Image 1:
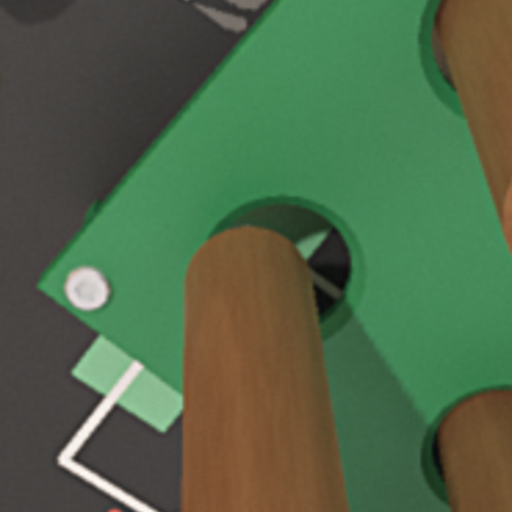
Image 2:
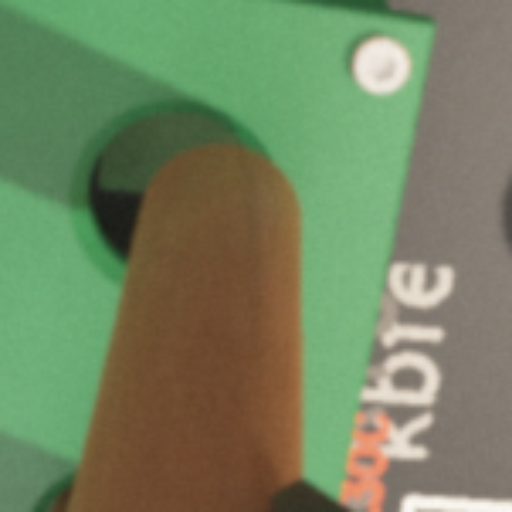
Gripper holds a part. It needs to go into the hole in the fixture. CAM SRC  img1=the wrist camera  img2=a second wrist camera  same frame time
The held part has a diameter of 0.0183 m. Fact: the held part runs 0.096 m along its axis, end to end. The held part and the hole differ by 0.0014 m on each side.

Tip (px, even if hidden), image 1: (247, 281)
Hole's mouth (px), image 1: (282, 276)
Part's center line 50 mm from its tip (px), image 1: (261, 465)
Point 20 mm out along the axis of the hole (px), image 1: (282, 337)
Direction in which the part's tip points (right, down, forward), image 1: [-0.05, -0.58, 0.82]
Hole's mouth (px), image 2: (175, 203)
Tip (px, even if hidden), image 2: (222, 215)
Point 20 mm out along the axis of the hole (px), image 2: (171, 258)
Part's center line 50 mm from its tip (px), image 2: (200, 399)
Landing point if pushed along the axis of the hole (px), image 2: (221, 197)
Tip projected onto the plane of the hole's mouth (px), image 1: (248, 261)
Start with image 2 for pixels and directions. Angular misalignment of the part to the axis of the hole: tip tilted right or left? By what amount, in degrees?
Right, 2 deg
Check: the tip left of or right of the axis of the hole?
Right
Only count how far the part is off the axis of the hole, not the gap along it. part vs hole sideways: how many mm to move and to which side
5.4 mm, left
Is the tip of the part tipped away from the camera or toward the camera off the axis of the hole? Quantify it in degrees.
Toward, 1 deg
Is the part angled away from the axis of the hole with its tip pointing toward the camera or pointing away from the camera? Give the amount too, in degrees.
Toward, 1 deg
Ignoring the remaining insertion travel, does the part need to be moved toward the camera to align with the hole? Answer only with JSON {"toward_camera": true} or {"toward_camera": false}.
{"toward_camera": false}
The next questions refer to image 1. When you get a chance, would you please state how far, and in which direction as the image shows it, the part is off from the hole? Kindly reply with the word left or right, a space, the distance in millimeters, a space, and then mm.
left 5.0 mm
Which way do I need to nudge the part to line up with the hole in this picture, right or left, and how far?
Right, 5.0 mm
